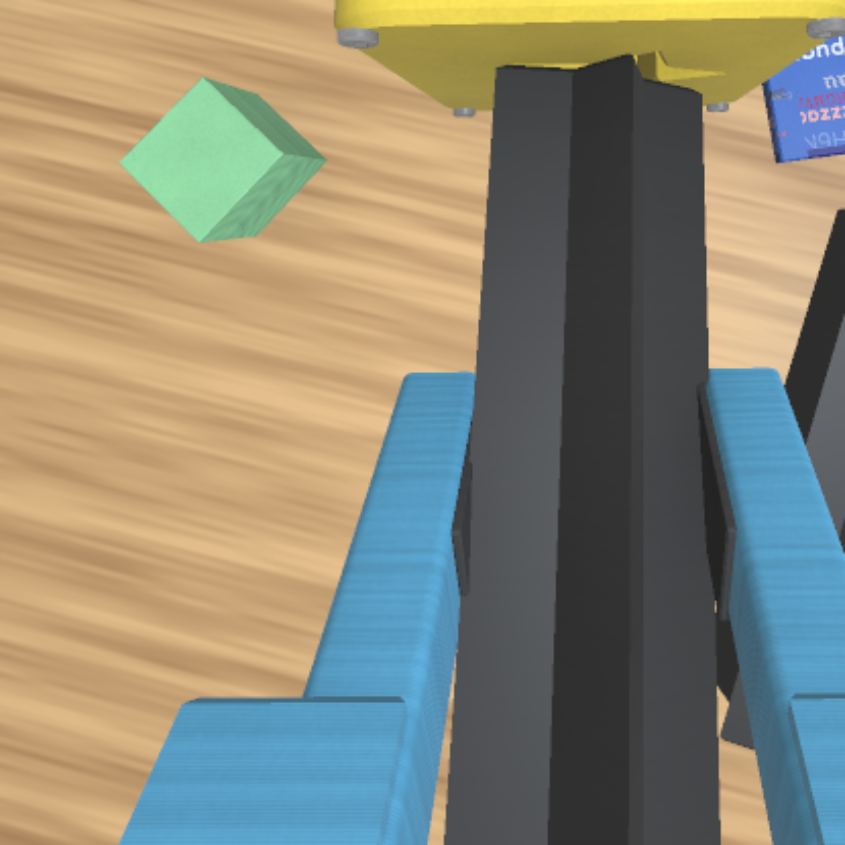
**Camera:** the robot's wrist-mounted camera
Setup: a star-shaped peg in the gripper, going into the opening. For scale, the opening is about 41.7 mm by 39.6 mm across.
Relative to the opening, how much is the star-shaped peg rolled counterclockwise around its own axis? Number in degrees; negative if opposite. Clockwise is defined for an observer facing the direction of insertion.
0

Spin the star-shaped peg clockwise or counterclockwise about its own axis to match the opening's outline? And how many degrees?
0°

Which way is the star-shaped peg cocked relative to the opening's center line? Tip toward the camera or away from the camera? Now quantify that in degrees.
9° away

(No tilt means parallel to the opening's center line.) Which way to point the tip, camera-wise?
Toward the camera.

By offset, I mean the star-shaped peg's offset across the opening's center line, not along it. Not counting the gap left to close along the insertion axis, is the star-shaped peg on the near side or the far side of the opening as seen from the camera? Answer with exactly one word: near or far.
near

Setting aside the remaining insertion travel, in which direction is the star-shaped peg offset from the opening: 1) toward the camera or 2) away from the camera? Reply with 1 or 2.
1

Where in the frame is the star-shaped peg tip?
(592, 86)

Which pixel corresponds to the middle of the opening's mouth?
(612, 75)

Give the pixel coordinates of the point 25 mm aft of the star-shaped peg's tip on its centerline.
(589, 217)

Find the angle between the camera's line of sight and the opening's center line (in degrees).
80

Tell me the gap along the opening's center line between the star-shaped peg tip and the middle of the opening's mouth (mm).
4

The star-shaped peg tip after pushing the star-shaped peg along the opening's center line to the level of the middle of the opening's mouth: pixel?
(592, 67)

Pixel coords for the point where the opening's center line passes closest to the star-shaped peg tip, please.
(613, 93)

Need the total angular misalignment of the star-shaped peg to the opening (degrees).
9
